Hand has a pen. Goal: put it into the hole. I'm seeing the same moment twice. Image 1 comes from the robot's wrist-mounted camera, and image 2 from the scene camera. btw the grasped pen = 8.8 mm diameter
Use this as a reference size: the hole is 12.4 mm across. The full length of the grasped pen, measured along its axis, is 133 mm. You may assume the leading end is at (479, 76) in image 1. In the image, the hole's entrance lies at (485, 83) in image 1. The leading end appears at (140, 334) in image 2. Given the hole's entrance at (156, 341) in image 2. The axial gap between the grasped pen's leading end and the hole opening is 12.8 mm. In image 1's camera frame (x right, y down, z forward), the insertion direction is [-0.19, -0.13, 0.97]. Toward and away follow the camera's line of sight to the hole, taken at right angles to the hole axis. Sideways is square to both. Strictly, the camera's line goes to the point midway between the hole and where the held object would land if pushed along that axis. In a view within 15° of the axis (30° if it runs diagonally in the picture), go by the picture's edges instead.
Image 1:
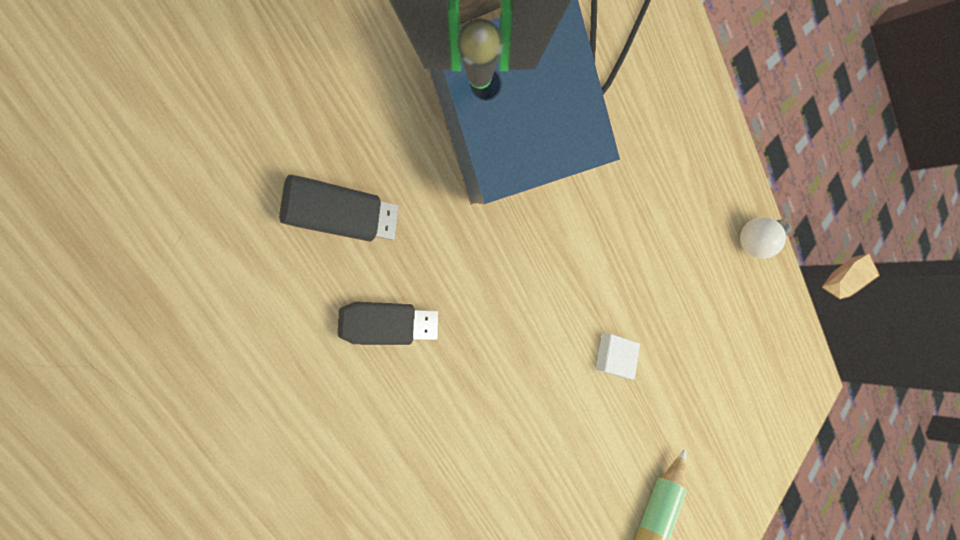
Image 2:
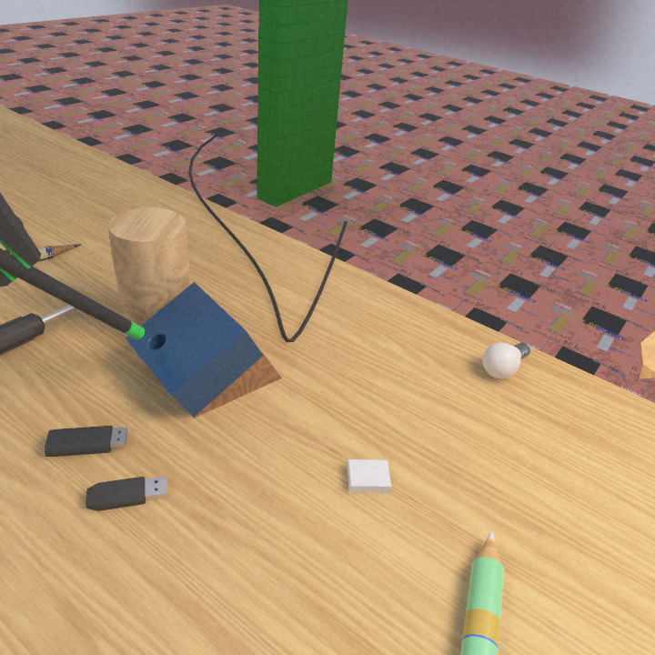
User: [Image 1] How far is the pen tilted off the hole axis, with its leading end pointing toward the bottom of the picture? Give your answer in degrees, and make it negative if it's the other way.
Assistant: -7
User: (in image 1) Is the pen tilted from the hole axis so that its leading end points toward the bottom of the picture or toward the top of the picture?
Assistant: up
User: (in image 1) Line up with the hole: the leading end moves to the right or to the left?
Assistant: right
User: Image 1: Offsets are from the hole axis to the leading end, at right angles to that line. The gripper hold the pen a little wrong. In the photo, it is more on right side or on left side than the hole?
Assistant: Left side
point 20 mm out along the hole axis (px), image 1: (496, 74)
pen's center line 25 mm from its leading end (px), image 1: (479, 72)
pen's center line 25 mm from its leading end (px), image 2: (113, 319)
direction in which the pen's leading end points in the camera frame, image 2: [0.40, 0.37, 0.84]
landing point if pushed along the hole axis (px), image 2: (150, 344)
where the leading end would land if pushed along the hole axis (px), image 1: (473, 82)
